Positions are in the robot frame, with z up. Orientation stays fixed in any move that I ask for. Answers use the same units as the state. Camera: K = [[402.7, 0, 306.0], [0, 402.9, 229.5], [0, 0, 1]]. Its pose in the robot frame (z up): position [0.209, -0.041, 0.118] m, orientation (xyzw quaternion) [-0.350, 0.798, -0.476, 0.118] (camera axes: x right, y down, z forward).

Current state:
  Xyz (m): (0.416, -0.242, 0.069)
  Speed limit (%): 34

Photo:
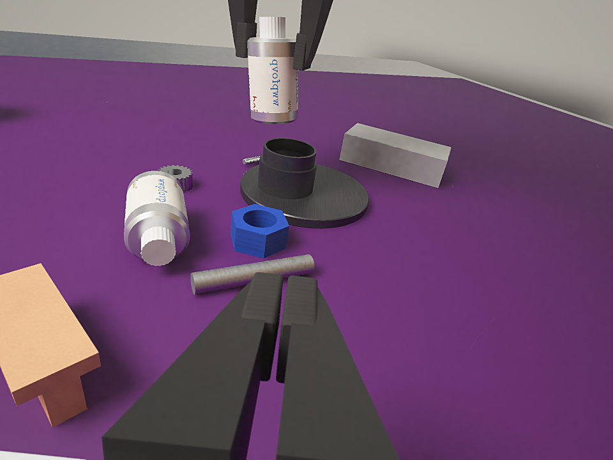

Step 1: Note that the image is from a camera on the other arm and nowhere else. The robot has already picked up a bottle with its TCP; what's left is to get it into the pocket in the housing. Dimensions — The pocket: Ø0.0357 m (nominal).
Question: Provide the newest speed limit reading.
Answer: 34%
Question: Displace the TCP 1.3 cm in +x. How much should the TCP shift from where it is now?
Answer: (0.013, 0.000, 0.000)
